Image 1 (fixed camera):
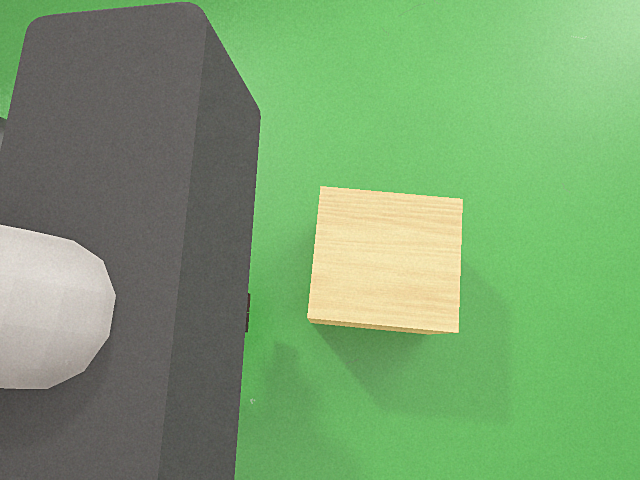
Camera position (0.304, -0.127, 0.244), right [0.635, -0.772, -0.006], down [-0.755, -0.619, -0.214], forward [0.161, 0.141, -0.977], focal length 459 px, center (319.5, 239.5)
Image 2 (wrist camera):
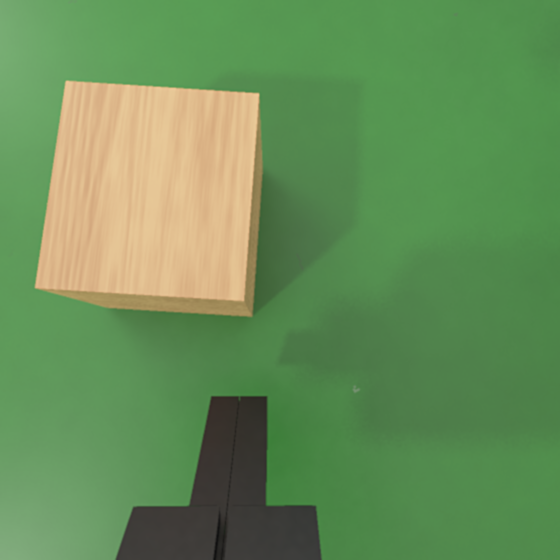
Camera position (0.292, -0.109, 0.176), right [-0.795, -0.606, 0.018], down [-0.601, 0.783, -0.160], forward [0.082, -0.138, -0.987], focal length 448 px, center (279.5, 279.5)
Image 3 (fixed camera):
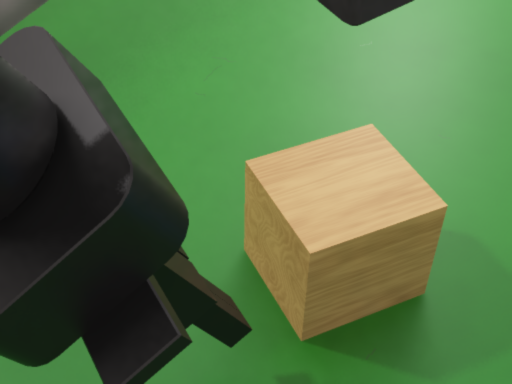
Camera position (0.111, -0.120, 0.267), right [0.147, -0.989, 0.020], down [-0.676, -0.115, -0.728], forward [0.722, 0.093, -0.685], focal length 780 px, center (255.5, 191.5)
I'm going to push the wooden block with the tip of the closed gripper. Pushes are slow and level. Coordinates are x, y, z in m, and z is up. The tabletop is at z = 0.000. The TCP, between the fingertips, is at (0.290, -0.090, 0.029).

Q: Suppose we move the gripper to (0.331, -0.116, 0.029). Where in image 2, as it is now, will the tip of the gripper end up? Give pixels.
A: (191, 266)

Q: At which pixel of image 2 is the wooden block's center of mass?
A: (172, 215)

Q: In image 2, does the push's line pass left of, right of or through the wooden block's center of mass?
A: Through it

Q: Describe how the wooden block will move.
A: It slides along with almost no turn.

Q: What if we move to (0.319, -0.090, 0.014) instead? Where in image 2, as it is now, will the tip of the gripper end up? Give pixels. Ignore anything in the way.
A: (177, 350)
